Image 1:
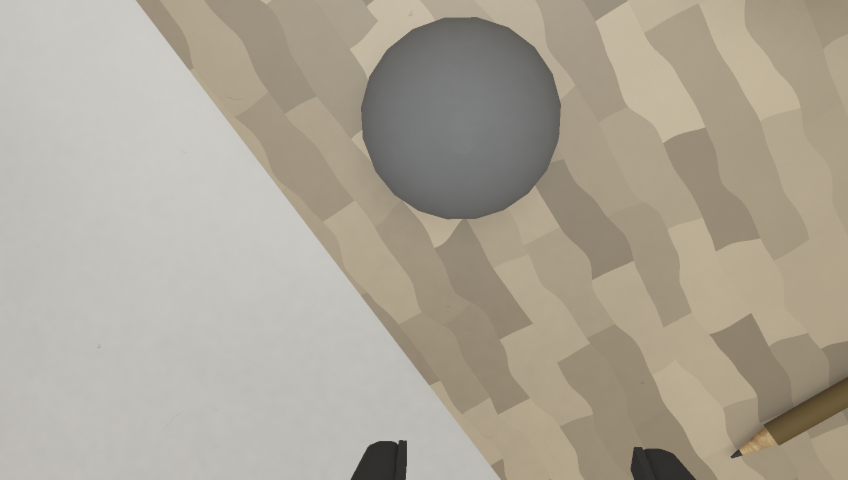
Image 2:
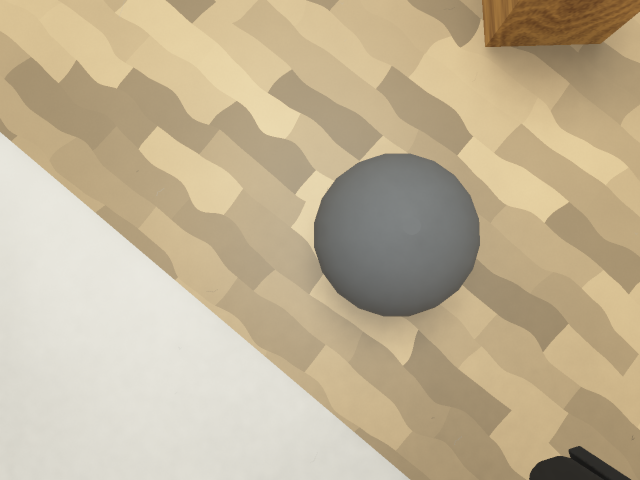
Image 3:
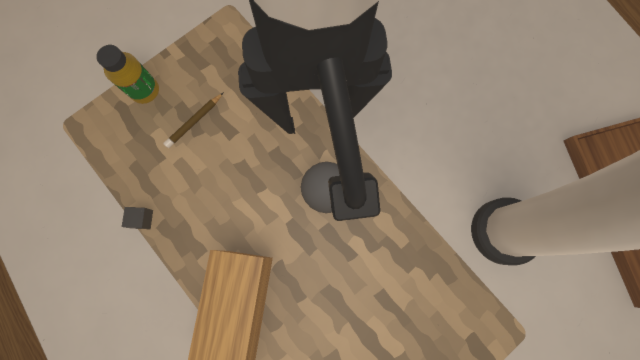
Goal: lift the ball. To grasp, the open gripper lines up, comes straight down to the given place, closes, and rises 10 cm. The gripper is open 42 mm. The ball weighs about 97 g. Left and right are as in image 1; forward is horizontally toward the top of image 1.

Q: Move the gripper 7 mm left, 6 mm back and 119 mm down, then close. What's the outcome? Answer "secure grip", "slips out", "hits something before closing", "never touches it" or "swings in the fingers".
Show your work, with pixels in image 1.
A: Open fingertips: (404, 244) and (521, 246)
Their height above the table: 40 mm
Way in: clear.
Between the pads: nothing. They close 8 mm to the side of it.
Answer: never touches it
